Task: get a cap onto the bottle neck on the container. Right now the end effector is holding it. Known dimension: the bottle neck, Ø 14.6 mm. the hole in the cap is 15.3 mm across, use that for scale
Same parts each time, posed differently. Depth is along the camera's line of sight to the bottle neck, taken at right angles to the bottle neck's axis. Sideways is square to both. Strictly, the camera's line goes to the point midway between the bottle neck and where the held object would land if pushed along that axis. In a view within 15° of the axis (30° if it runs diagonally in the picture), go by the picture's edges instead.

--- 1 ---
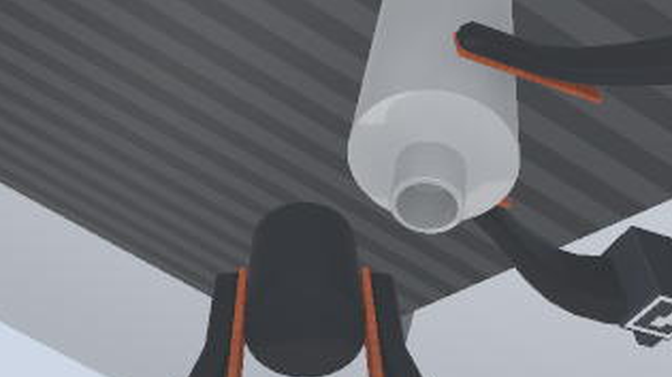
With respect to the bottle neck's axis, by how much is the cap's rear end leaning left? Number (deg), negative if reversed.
-10
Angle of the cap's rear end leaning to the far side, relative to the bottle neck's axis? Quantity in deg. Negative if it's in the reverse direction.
-10
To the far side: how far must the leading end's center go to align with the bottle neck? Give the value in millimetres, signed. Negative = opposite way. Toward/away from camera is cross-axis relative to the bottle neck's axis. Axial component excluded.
-3

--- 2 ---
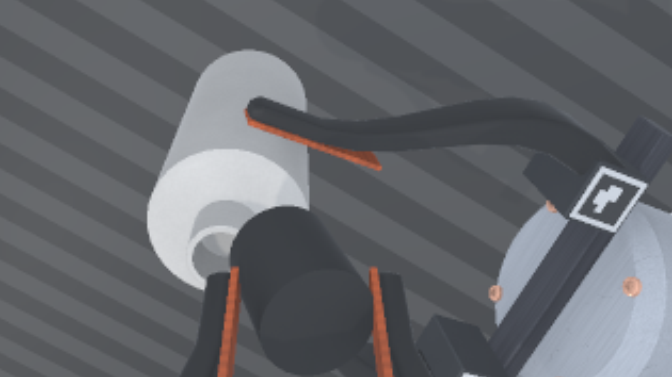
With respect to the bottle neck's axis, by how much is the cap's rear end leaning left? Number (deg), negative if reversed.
-17
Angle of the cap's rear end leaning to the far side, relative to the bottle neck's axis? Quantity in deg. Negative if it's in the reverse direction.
-2
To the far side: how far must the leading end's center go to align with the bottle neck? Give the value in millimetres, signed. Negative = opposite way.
+7

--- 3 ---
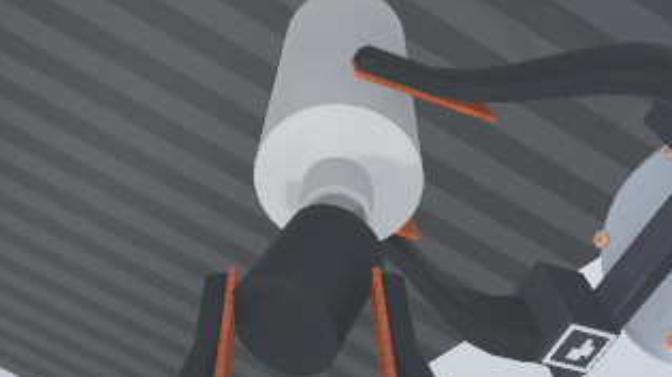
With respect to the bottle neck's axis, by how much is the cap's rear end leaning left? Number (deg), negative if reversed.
+20
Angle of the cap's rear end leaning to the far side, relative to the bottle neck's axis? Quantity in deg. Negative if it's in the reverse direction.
0
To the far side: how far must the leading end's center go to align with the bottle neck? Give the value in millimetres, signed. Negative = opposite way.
-2

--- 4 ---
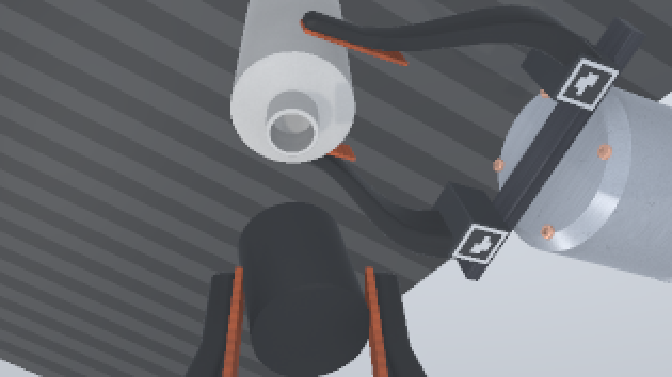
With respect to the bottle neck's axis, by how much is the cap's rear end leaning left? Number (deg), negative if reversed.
-10
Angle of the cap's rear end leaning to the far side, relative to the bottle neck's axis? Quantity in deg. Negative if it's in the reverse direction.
0
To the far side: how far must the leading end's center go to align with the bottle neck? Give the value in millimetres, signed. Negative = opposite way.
+11

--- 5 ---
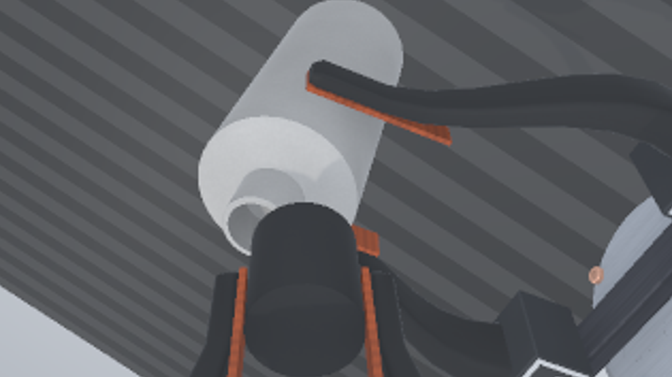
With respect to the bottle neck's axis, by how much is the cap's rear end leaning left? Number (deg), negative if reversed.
-13
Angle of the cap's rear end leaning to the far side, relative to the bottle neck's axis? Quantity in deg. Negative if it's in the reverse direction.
-5
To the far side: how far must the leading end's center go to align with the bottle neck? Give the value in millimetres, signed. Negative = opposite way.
+6

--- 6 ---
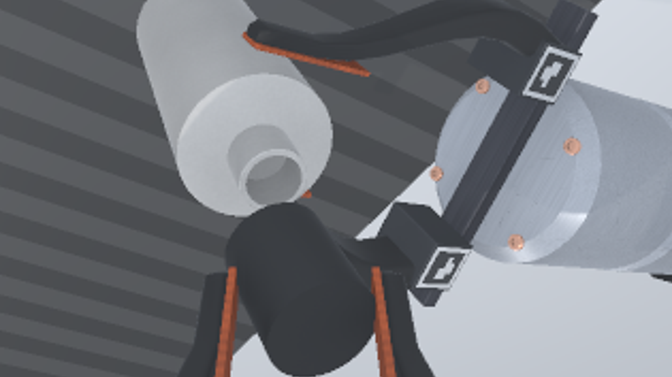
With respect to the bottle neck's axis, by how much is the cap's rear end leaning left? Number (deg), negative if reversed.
-4
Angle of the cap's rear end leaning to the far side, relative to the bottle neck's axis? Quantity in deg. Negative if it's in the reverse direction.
+3
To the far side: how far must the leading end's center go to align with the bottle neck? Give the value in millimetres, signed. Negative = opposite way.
-2

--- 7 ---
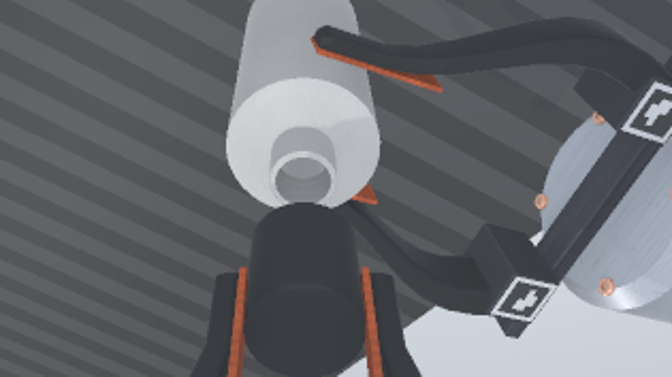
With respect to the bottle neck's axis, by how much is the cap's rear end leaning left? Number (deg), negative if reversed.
0
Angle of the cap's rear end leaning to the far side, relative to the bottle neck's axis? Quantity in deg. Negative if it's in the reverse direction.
0
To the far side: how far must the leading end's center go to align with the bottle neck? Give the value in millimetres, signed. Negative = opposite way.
0

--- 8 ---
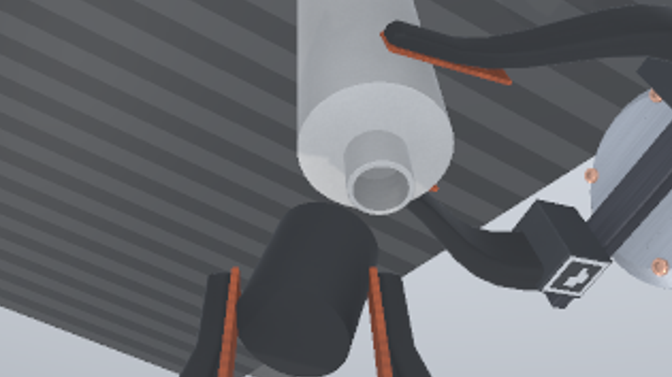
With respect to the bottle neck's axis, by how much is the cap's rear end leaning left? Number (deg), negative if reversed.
+16
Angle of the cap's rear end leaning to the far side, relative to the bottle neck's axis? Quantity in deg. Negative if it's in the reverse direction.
-6
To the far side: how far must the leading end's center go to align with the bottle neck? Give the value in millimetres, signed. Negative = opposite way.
+5
